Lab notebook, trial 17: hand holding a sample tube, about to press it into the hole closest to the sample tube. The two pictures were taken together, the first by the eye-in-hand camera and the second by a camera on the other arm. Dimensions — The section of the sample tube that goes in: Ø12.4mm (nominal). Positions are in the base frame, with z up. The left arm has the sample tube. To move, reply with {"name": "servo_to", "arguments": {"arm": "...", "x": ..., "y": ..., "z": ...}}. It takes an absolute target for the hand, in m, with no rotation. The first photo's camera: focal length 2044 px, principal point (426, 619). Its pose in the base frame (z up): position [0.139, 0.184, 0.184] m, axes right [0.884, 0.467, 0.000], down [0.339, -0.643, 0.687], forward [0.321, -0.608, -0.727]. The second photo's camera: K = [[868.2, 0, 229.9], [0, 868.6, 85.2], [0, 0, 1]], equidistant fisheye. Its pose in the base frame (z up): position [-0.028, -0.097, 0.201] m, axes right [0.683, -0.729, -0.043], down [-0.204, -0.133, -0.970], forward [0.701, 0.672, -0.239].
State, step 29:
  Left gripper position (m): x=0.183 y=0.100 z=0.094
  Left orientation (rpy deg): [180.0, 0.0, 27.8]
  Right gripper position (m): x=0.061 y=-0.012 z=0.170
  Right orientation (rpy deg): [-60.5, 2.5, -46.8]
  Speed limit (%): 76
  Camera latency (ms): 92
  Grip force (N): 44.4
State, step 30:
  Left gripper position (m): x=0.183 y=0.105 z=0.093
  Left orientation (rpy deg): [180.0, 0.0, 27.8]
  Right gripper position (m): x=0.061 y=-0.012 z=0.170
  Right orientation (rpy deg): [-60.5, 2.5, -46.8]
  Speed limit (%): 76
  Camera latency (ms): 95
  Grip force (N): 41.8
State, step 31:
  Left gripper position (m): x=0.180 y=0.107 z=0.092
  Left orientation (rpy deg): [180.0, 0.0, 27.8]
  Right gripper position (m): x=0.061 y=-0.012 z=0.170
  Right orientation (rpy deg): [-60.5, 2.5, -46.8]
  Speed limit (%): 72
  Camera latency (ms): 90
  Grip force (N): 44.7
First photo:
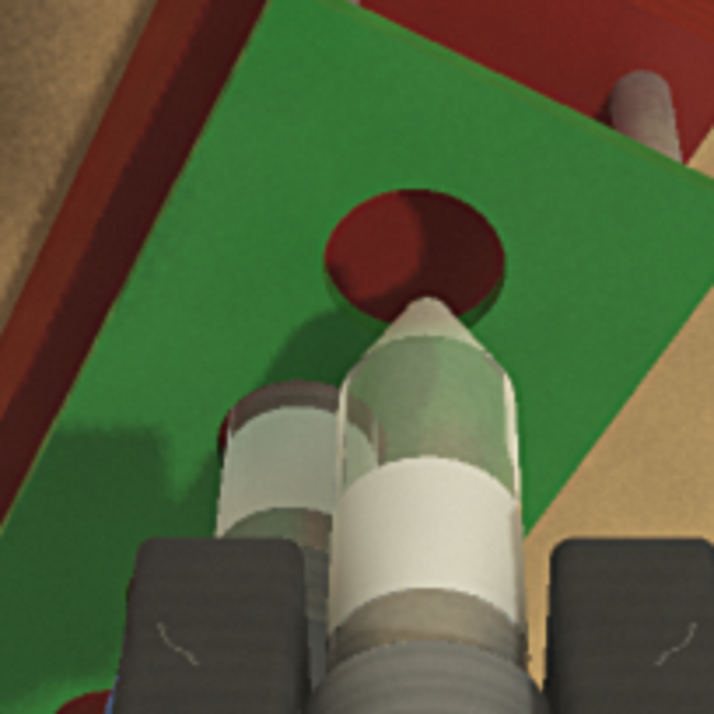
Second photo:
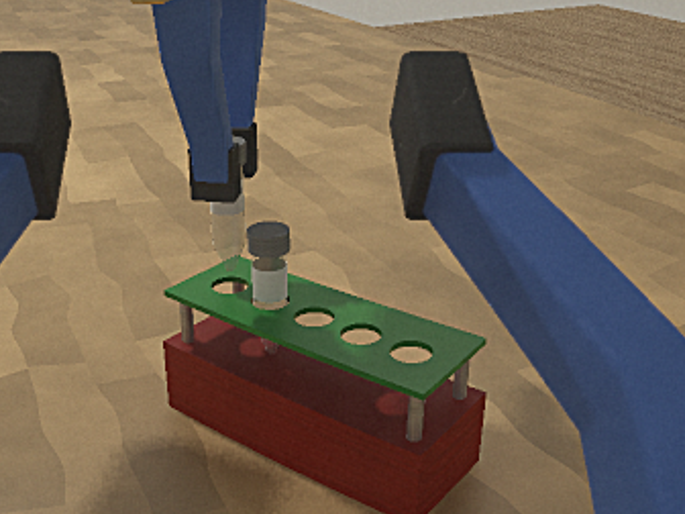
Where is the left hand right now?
x=0.180 y=0.107 z=0.092

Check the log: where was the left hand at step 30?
x=0.183 y=0.105 z=0.093
